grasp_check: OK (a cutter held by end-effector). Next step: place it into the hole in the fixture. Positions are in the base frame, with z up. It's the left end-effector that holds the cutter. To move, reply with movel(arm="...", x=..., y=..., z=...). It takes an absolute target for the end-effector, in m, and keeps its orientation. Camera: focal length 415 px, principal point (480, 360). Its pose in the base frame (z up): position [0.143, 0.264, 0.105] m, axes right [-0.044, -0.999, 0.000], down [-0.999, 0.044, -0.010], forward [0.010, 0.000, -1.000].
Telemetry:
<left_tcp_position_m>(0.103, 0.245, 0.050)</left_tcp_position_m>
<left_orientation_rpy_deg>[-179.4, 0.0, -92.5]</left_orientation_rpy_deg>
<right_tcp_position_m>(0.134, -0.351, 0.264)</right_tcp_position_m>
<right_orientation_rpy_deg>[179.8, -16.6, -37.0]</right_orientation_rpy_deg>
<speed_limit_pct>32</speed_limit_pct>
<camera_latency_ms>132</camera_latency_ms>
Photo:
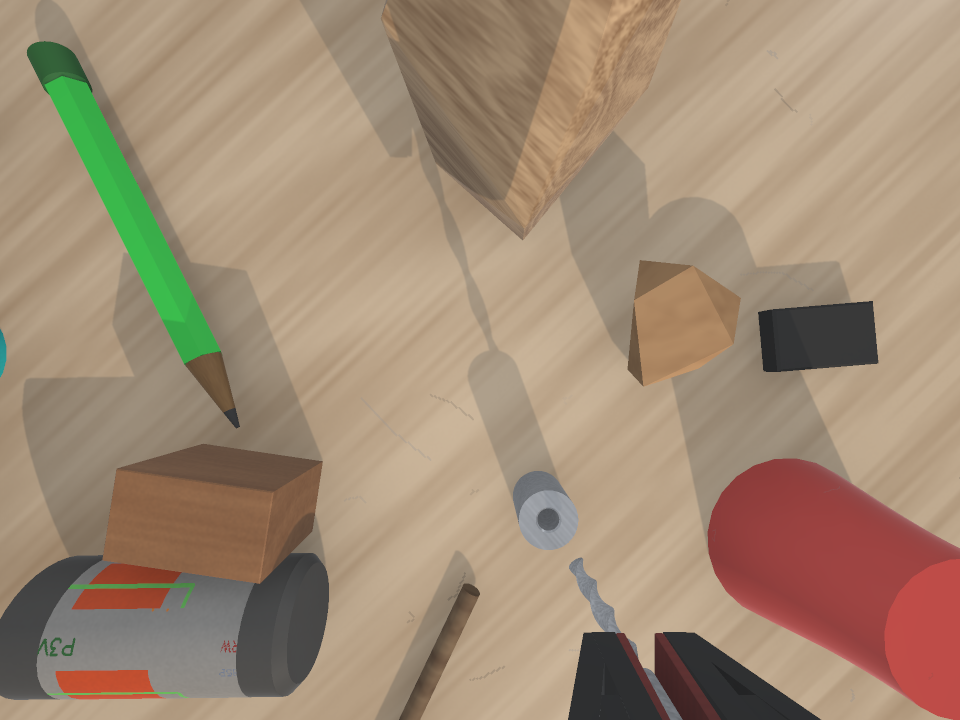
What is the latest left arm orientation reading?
[-179.4, 0.0, -92.5]
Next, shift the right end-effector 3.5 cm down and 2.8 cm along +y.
movel(arm="right", x=0.134, y=-0.323, z=0.229)
